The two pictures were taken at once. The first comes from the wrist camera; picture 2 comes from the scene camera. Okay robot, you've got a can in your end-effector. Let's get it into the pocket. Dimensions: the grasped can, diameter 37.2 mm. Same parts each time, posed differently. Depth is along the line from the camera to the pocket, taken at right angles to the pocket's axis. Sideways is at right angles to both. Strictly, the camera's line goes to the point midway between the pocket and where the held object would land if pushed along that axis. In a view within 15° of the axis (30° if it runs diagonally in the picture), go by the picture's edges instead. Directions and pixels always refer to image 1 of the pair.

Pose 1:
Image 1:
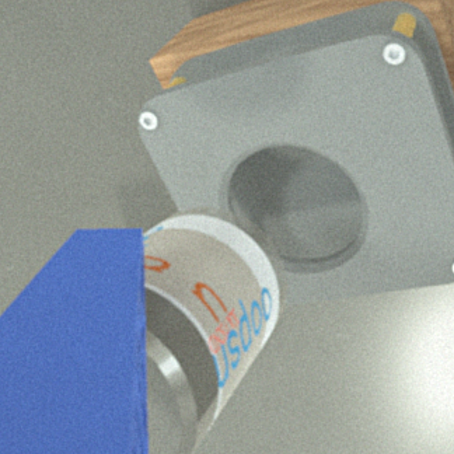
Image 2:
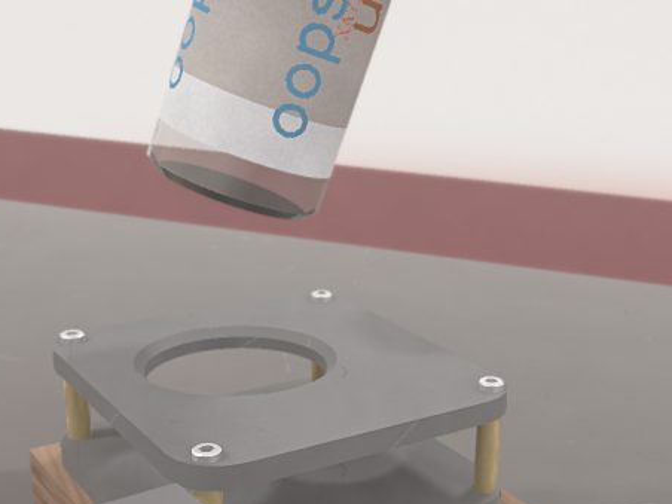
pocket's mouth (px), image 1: (292, 211)
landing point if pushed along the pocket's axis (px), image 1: (254, 204)

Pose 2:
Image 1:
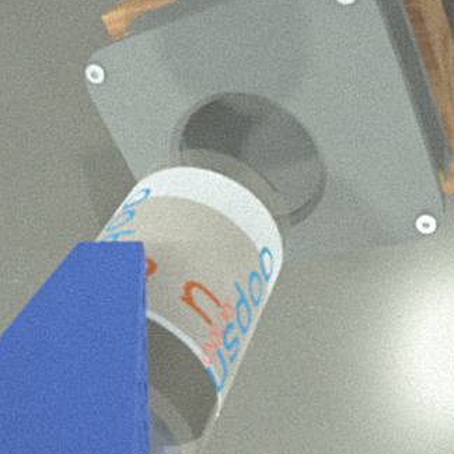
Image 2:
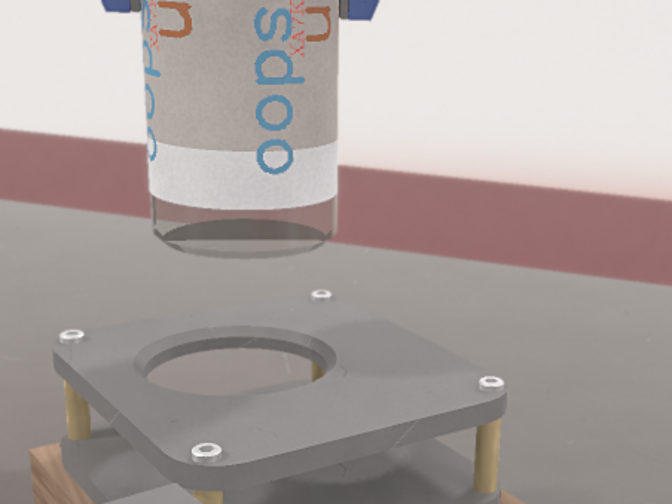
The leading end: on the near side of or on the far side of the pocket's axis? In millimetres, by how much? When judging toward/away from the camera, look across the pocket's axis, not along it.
2.4 mm to the near side
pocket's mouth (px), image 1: (246, 166)
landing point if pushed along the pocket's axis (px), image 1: (247, 158)

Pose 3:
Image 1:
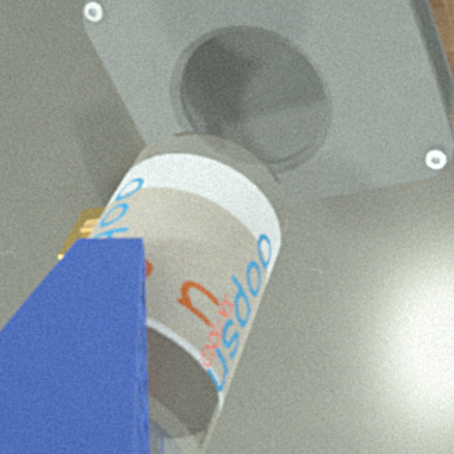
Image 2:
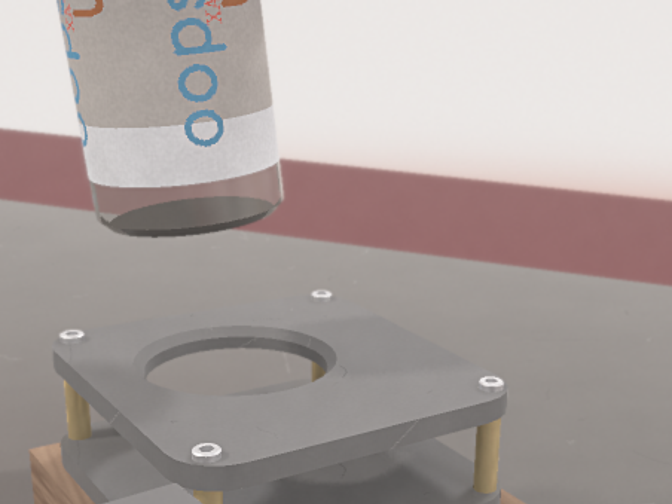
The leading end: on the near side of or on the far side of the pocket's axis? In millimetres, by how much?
7.4 mm to the far side
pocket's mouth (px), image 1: (249, 103)
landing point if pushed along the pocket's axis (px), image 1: (247, 131)

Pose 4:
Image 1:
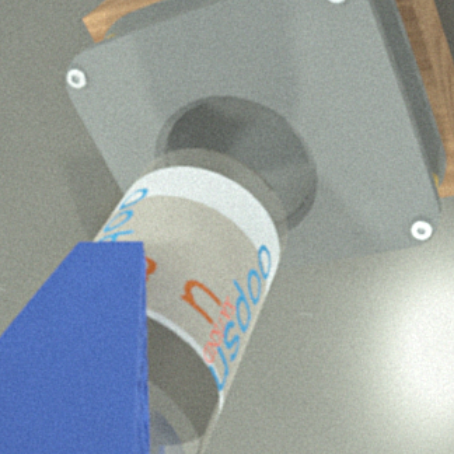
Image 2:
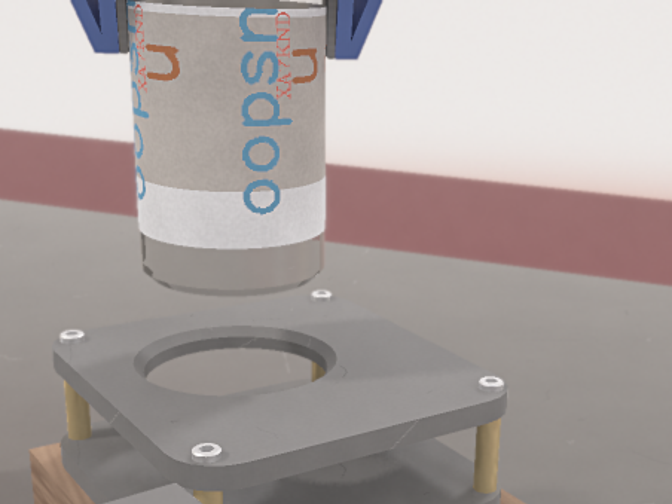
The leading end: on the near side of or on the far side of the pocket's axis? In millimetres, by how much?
0.0 mm
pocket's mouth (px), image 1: (234, 172)
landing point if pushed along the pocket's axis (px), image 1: (234, 172)

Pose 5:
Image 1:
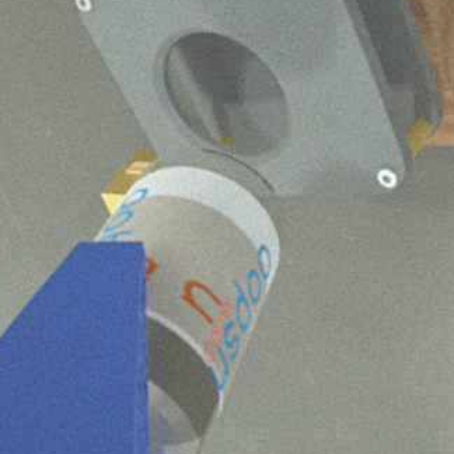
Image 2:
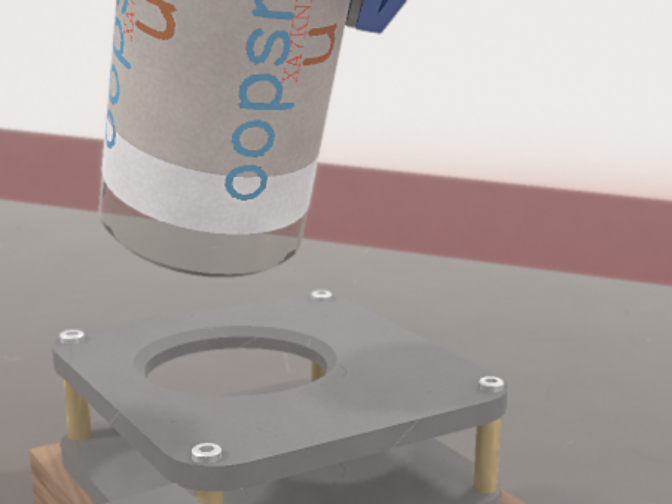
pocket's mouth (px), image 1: (219, 100)
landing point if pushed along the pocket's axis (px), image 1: (279, 137)
